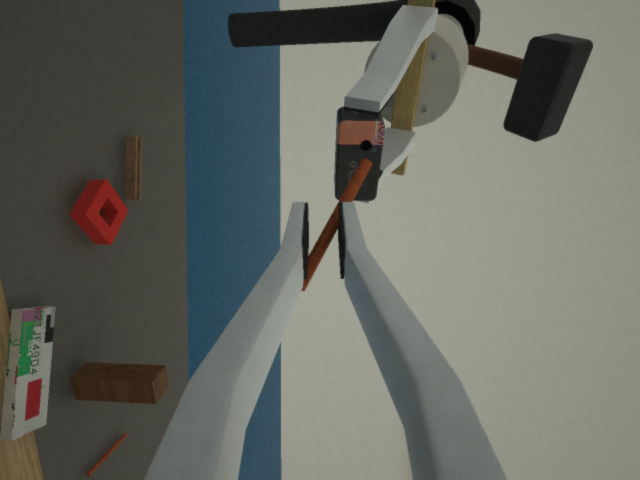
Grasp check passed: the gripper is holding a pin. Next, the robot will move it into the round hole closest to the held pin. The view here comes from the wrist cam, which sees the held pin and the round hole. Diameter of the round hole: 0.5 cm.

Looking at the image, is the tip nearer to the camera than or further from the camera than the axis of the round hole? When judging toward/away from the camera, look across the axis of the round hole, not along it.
Further

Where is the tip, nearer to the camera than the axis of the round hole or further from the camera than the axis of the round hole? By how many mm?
3 mm further

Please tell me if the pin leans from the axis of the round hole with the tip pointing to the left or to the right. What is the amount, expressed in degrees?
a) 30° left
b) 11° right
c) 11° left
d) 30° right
d

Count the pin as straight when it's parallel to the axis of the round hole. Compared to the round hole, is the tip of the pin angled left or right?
Right.

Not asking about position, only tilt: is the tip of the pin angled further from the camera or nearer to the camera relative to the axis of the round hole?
Nearer

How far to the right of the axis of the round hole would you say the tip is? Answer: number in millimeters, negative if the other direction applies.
-1

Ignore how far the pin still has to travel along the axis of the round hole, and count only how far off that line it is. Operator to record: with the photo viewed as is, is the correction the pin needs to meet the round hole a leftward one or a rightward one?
Rightward

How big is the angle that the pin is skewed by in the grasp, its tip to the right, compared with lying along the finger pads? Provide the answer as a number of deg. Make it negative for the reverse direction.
26
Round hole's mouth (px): (365, 145)
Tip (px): (366, 162)
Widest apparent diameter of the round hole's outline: 12 px
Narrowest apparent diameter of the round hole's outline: 11 px
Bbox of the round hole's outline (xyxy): [360, 140, 371, 150]
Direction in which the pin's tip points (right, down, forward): [0.43, -0.79, 0.44]
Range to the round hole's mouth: 16.9 cm
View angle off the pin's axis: 51°
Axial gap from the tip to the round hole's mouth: 9 mm
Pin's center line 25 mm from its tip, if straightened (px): (373, 196)
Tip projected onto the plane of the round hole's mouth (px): (365, 152)
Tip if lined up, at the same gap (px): (367, 155)
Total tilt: 33°
